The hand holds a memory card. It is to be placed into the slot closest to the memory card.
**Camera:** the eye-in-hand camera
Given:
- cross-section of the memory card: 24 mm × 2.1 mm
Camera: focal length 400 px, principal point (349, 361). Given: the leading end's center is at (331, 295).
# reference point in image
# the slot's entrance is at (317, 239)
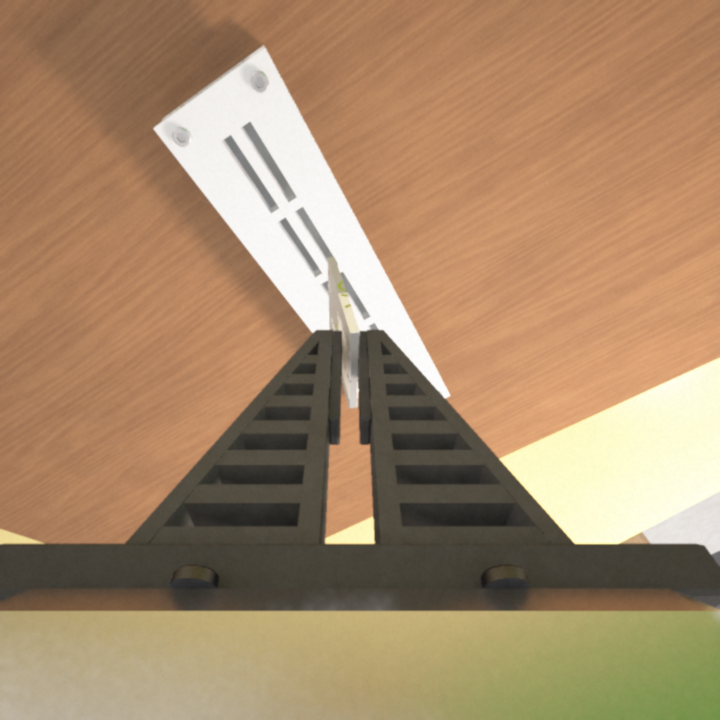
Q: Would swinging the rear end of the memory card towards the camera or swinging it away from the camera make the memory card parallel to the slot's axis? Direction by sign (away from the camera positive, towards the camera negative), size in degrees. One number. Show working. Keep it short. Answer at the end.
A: If it were straight, the memory card would be seen about 32° from end-on
It's seen about 34° from end-on
Its rear end leans 34 - 32 = 2° away from the camera, so its leading end points towards the camera
Final answer: -2
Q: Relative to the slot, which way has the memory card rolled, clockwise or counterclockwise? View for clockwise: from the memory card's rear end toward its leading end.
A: Clockwise
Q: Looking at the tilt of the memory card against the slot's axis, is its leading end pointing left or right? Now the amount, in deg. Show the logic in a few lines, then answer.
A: Leading end at (331, 295)
30 mm back along its center line: (352, 367)
If it were straight, that would be at (349, 363)
The difference has a component of 1.5 px right
At about 4.38 px/mm, that's 1.5 / 4.38 = 0.3 mm
Its rear end leans asin(0.3 / 30) = 1° that way, so its leading end points left
Final answer: 1° left
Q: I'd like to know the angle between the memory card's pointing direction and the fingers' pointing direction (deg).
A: 12
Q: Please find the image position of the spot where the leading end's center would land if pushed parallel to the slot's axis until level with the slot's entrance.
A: (316, 236)
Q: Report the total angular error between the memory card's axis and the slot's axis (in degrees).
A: 3
